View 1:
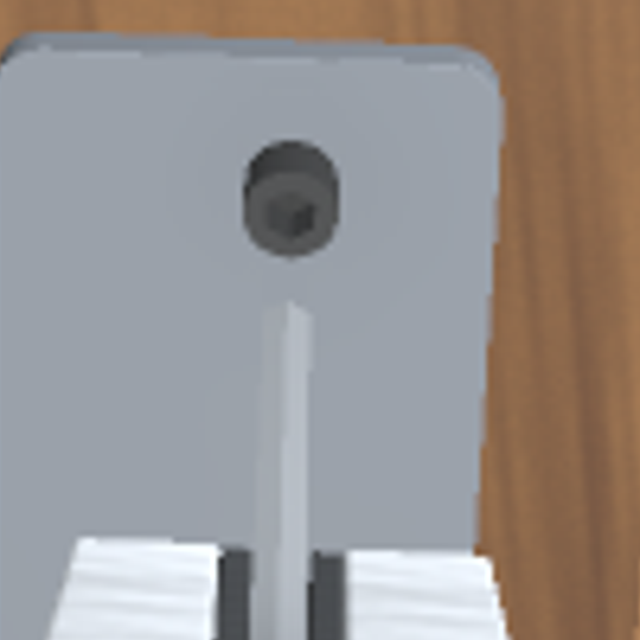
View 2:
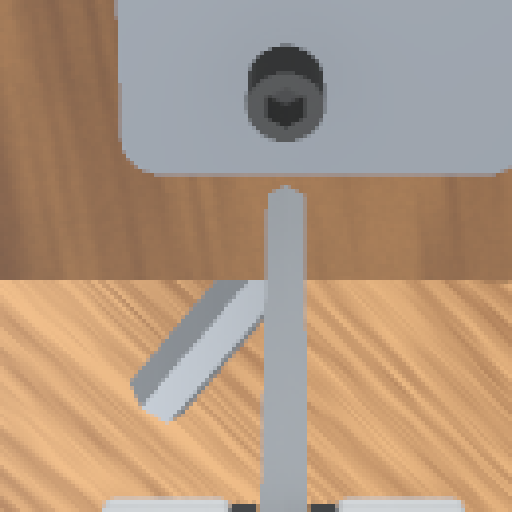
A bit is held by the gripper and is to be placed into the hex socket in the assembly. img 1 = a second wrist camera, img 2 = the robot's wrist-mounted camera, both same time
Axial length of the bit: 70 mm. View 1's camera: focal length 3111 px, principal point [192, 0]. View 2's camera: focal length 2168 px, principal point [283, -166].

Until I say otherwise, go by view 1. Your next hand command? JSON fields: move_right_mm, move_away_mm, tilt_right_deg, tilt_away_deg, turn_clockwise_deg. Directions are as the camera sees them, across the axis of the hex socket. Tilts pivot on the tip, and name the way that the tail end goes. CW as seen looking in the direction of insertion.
{"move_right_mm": 0.0, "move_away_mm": 0.0, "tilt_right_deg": 0, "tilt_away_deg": 0, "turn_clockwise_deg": 0}
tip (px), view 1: [286, 322]
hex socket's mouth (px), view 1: [290, 215]
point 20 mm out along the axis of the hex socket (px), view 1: [285, 350]
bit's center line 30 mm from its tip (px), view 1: [279, 568]
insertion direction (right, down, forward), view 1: [0.05, -0.38, 0.92]
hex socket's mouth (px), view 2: [285, 107]
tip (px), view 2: [285, 202]
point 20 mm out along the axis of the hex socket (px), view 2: [285, 226]
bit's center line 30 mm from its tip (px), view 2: [284, 428]
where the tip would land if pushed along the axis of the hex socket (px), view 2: [285, 107]
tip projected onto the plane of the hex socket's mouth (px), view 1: [290, 215]
